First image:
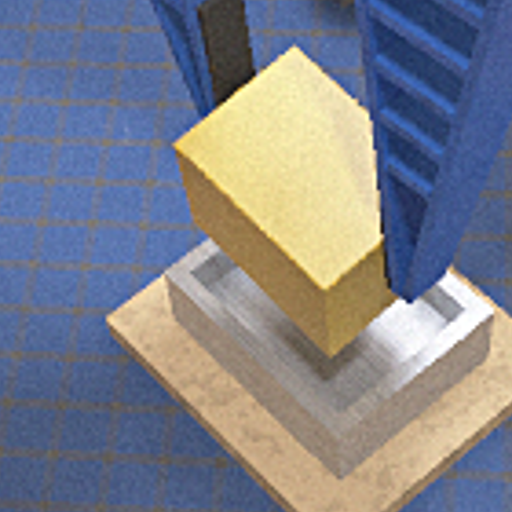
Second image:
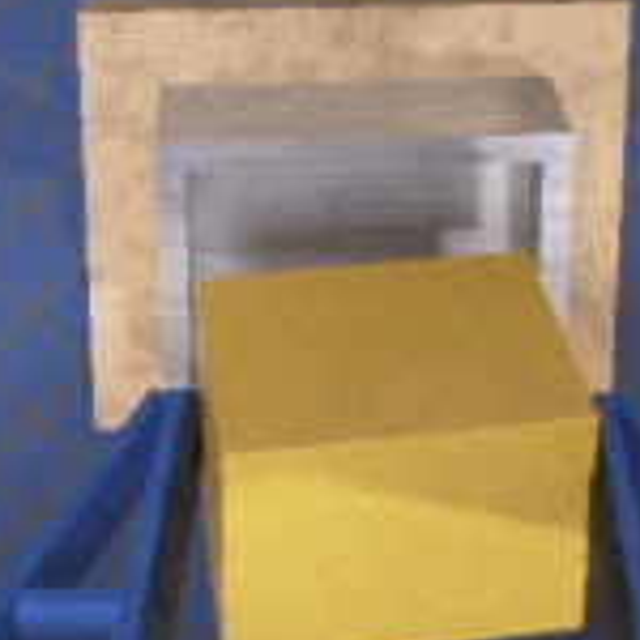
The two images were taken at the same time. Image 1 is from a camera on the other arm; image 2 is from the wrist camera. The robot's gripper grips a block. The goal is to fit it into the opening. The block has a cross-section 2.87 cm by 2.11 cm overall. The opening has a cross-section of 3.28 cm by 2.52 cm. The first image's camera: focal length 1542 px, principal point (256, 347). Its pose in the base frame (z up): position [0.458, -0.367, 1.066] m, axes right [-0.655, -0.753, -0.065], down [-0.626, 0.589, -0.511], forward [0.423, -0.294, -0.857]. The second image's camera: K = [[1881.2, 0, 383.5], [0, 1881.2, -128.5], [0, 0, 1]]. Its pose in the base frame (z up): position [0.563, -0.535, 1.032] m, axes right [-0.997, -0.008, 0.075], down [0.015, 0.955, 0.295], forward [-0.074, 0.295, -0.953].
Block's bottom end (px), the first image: (316, 241)
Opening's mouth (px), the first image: (326, 291)
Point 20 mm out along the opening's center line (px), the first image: (322, 211)
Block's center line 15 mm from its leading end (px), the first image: (311, 191)
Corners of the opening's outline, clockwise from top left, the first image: (189, 272), (315, 178), (467, 310), (339, 415)
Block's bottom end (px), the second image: (361, 364)
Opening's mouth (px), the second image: (365, 288)
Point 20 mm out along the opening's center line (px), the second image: (380, 410)
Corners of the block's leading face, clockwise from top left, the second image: (194, 278), (527, 248), (515, 443), (198, 477)
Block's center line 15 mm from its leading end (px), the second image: (392, 481)
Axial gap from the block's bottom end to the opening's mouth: 12.1 mm
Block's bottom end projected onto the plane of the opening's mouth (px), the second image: (353, 293)
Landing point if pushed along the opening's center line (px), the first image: (319, 288)
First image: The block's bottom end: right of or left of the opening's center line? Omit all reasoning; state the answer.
Left
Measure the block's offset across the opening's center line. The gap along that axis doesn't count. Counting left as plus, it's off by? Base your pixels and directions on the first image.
1.1 mm
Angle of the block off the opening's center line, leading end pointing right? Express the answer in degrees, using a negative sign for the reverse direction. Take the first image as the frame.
1
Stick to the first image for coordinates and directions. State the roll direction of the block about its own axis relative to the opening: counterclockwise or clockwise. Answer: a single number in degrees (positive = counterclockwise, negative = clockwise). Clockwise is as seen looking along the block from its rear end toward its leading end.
0
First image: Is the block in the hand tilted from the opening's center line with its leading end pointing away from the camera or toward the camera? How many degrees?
9 degrees away
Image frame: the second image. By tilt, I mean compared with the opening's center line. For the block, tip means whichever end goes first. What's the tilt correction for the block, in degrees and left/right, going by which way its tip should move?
5° right
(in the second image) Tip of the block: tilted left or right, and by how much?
Left by 5°
